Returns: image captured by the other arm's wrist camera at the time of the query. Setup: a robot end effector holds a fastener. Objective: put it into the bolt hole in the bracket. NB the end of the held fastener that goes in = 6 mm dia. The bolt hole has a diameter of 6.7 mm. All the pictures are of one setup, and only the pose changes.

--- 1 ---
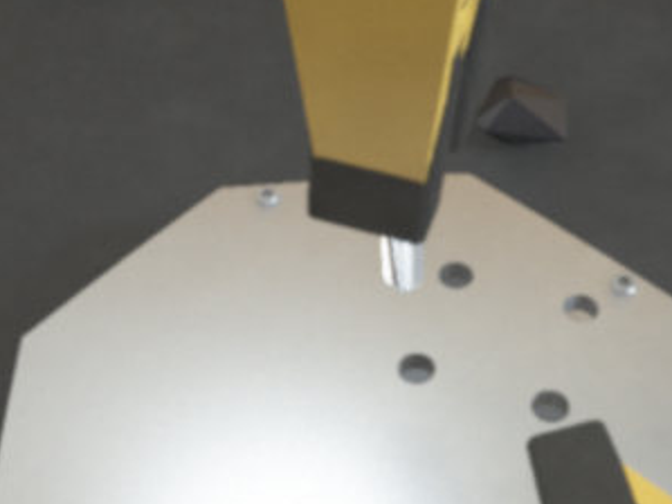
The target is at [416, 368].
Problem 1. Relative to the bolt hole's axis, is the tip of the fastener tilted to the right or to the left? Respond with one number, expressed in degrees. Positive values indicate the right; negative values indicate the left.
0
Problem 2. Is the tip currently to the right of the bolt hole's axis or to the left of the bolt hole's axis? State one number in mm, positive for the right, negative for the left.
-1.7
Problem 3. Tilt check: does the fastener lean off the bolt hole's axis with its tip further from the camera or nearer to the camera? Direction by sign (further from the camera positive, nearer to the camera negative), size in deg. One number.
12
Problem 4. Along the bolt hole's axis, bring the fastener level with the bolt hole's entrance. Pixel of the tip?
[406, 372]
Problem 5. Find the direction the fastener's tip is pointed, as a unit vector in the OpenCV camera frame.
[0.06, 0.37, 0.93]

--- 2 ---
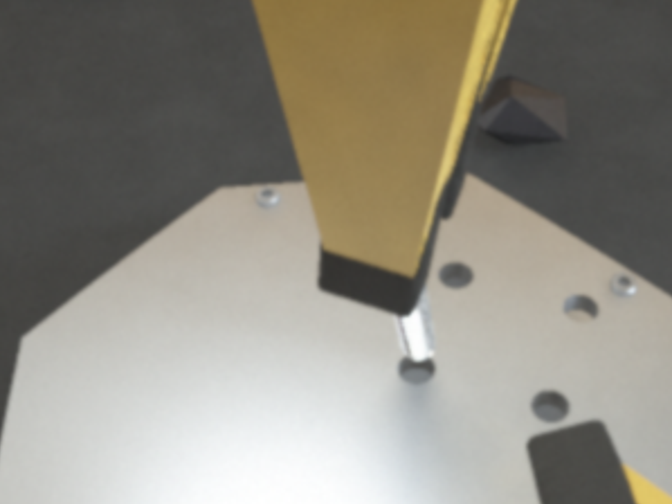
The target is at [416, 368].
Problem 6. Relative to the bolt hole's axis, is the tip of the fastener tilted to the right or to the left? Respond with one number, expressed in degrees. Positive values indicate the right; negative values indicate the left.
5
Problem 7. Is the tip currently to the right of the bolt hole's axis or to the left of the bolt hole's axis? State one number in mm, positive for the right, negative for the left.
0.4
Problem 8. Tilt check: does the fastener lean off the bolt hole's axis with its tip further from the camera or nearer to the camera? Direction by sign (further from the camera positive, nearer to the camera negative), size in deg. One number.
4
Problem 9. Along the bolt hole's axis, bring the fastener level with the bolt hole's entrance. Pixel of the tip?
[418, 360]
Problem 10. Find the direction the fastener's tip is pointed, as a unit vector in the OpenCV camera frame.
[0.16, 0.49, 0.86]

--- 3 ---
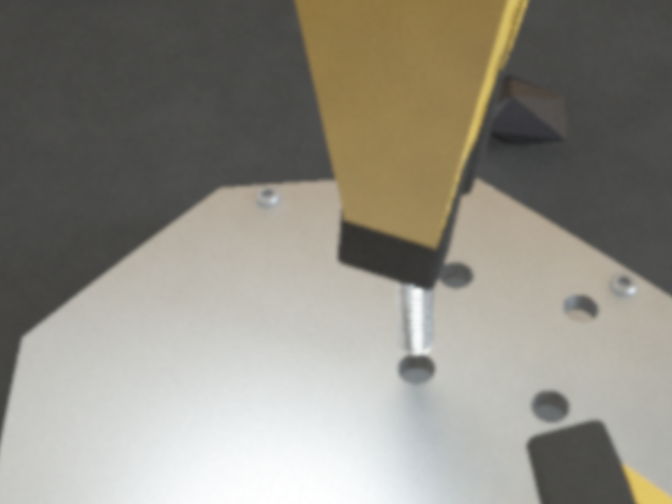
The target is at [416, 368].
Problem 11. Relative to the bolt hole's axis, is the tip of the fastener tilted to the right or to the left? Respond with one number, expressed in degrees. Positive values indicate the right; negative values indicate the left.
0
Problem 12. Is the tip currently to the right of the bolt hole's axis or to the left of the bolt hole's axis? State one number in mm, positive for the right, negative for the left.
0.0
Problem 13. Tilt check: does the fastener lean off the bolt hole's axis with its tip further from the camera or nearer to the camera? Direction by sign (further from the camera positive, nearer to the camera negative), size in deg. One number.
0
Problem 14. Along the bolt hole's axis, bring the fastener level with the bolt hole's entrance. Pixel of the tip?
[416, 368]
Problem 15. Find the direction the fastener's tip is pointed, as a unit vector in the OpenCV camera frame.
[0.06, 0.56, 0.83]

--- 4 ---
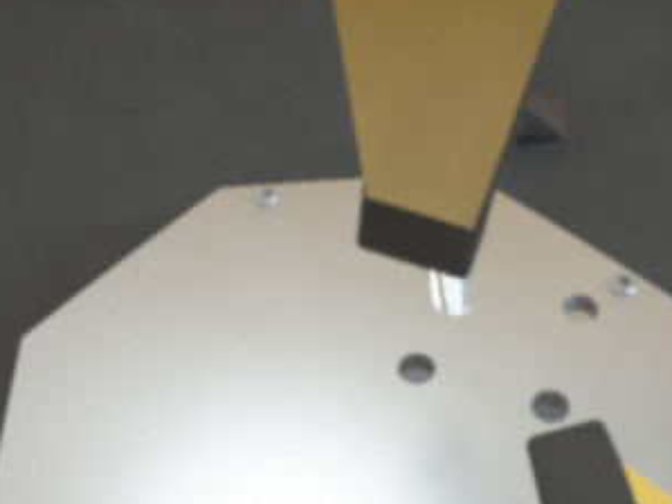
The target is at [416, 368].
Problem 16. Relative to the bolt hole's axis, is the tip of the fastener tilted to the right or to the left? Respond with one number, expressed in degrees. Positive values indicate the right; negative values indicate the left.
3
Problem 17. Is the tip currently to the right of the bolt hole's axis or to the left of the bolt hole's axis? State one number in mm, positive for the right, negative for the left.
5.9
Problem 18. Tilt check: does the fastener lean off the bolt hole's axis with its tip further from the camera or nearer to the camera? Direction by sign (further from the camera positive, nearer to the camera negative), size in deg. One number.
10
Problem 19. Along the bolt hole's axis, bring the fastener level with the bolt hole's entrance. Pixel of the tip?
[450, 380]
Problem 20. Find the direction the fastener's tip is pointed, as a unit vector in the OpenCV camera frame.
[0.12, 0.40, 0.91]

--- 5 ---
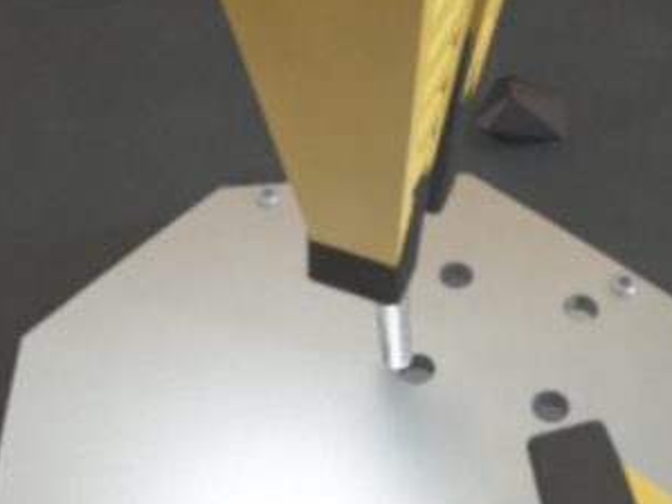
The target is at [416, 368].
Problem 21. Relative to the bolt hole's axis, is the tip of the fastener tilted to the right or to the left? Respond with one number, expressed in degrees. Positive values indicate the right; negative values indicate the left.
1
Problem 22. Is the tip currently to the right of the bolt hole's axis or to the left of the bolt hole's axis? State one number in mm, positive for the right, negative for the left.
-3.6
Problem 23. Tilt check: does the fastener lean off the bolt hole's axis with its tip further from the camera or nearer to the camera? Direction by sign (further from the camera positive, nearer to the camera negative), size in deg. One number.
-1
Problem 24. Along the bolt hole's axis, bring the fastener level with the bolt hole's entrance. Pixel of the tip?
[395, 363]
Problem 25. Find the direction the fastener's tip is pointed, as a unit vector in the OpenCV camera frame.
[0.08, 0.57, 0.82]

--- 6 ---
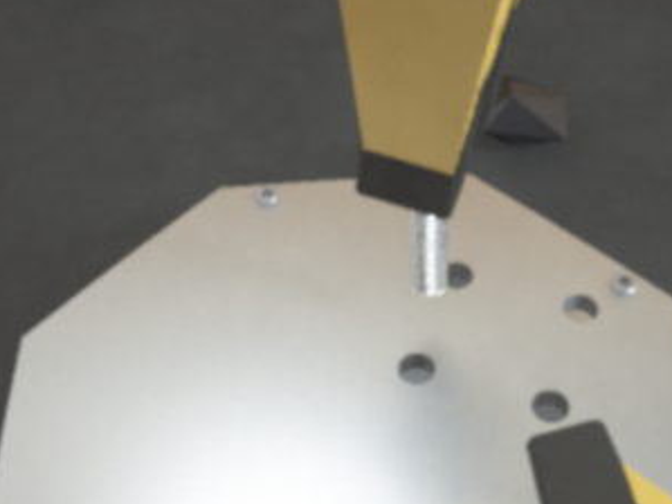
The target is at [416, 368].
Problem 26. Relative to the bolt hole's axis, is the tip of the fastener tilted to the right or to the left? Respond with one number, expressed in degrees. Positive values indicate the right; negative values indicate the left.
0
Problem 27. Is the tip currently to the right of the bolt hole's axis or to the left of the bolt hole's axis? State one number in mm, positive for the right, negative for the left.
2.3
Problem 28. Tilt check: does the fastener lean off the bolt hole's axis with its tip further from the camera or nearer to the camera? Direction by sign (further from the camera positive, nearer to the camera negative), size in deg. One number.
0
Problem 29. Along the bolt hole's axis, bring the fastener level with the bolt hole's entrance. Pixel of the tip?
[429, 323]
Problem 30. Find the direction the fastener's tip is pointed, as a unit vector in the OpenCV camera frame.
[0.06, 0.56, 0.83]

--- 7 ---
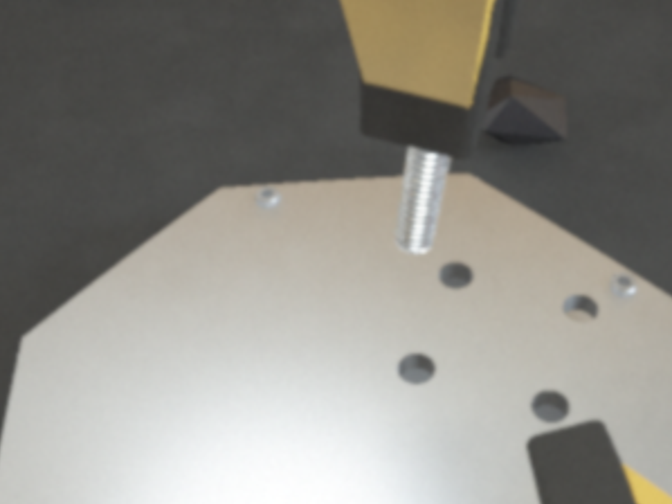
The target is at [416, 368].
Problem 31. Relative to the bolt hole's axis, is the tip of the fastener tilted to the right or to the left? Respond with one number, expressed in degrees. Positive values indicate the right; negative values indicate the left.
-8
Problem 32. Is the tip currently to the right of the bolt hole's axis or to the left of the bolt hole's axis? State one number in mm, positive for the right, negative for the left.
-0.2
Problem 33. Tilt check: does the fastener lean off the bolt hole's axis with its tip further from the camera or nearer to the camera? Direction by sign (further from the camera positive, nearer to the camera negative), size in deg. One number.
2
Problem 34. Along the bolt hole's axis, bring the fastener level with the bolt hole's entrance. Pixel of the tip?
[415, 358]
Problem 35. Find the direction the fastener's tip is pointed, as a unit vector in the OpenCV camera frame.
[-0.07, 0.52, 0.85]

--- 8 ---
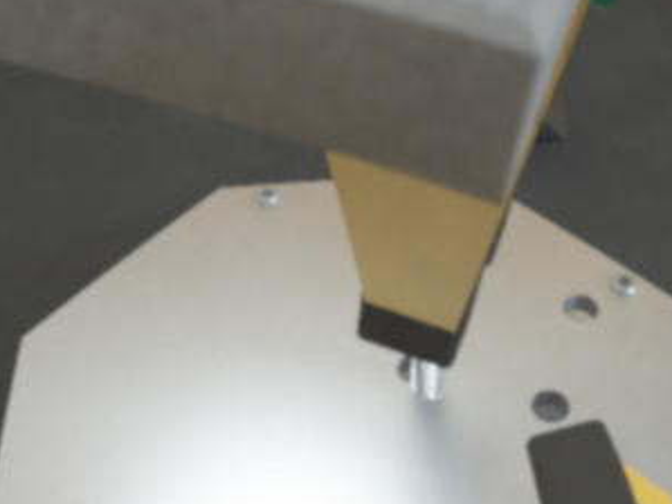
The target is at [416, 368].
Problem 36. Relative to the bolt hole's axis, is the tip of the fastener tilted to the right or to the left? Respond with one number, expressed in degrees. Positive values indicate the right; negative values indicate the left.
-2
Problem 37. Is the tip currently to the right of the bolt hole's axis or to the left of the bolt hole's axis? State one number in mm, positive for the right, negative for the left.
2.1
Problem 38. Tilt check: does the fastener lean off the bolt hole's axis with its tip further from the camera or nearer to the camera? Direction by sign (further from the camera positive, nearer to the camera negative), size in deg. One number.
5
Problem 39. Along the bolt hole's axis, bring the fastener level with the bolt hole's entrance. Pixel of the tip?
[428, 387]
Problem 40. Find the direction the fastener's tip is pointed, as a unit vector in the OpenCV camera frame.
[0.04, 0.48, 0.88]
